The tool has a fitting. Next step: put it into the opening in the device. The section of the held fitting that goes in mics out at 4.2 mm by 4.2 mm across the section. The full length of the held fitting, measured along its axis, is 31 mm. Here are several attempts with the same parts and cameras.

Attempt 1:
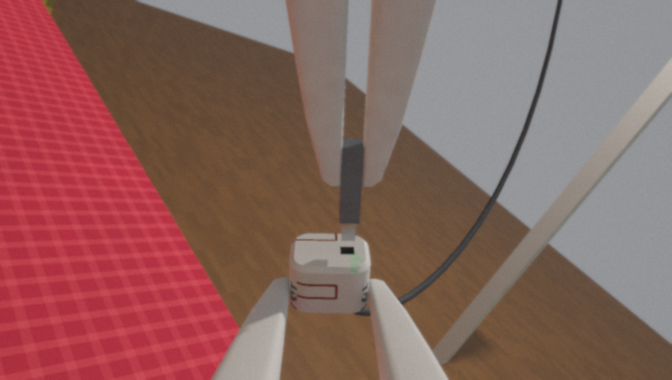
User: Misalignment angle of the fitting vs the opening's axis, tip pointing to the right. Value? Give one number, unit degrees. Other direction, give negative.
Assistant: 0
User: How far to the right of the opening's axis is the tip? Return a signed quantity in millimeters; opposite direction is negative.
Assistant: 0.0
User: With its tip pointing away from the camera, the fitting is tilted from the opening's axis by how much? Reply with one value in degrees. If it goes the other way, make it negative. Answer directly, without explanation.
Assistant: 0
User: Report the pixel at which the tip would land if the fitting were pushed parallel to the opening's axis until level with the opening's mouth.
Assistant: x=347, y=250
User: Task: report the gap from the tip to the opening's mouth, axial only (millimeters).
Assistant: 4.6

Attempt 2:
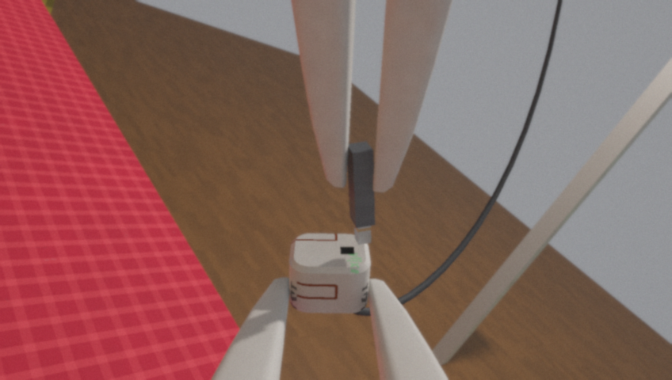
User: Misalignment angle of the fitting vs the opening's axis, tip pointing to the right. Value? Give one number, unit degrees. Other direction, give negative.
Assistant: 5
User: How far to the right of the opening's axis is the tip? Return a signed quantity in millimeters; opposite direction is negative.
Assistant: 4.6
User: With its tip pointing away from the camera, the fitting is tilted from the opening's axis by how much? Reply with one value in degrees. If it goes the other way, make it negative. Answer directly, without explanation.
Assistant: 1
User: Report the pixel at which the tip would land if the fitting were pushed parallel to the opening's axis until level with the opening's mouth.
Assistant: x=362, y=251
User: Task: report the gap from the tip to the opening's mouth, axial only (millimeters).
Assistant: 3.9

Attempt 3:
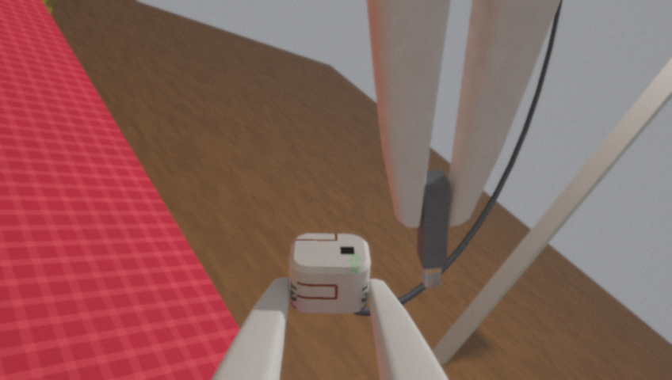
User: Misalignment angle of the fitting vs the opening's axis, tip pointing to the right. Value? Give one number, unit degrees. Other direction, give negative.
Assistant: 6
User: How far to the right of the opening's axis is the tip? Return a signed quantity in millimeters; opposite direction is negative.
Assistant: 24.4
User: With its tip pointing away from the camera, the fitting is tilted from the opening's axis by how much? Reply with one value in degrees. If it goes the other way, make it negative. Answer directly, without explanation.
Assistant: 1
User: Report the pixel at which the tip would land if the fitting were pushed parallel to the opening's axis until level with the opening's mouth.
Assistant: x=428, y=299
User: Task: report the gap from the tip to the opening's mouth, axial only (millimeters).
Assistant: 5.5

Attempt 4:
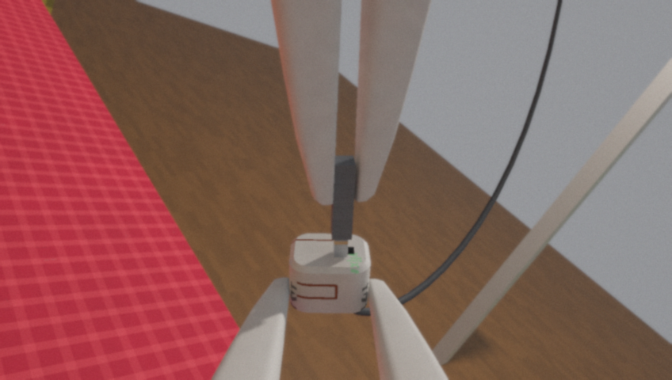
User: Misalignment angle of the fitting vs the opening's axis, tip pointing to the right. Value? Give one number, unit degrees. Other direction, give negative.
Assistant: 0
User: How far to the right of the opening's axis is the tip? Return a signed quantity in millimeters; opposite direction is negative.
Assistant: -2.1
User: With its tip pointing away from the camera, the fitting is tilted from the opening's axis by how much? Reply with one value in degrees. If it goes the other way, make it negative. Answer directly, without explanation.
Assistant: 0
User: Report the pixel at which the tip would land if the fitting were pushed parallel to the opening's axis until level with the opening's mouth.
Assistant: x=340, y=254
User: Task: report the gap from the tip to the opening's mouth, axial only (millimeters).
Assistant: 0.4
